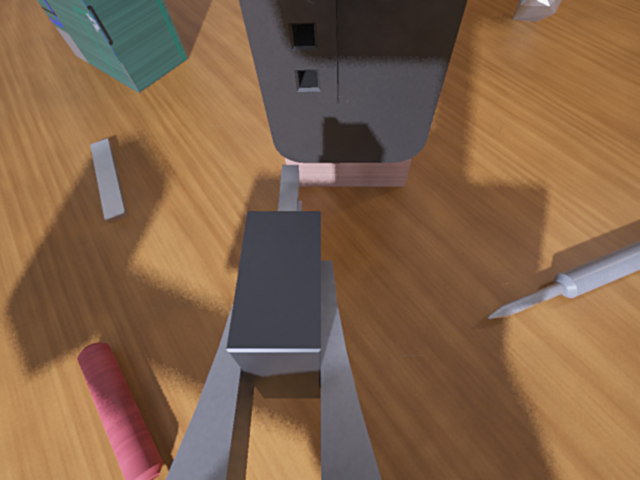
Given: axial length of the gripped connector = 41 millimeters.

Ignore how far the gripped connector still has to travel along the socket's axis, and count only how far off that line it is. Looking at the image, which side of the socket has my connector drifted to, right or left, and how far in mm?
Right, 2.0 mm
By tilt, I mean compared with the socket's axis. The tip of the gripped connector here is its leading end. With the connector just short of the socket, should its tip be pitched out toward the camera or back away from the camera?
Out toward the camera
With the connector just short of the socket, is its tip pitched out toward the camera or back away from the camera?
Back away from the camera
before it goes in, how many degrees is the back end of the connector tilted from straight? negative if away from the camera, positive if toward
+6°
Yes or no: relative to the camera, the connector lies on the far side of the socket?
Yes
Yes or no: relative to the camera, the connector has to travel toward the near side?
Yes
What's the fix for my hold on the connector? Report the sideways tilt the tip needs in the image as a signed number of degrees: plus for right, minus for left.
2°
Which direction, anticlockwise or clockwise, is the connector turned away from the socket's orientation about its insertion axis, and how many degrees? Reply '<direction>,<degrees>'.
clockwise,3
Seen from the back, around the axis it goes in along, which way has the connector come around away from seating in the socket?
Clockwise
